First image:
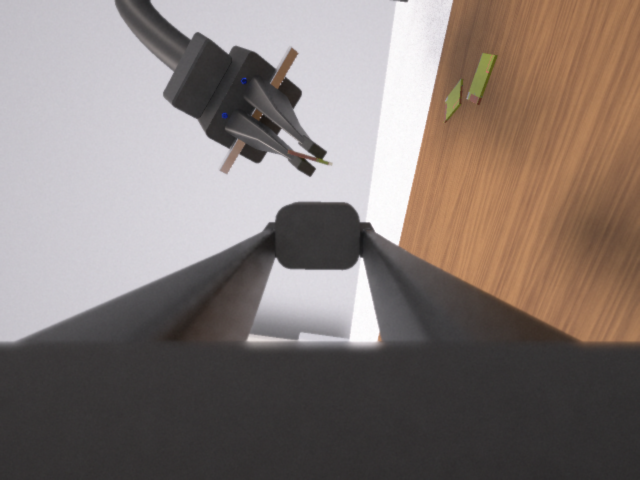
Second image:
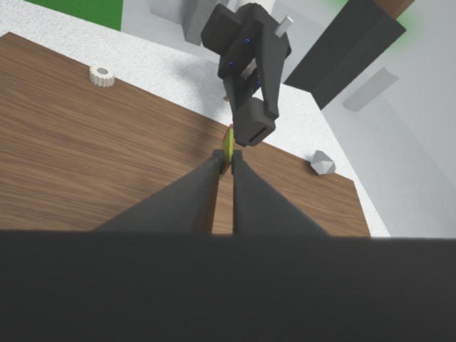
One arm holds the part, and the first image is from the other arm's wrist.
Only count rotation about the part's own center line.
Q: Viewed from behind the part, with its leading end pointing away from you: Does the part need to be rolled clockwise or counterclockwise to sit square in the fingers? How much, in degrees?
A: Counterclockwise, 18.1 deg
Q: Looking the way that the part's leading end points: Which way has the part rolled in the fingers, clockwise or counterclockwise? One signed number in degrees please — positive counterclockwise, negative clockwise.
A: -18.1
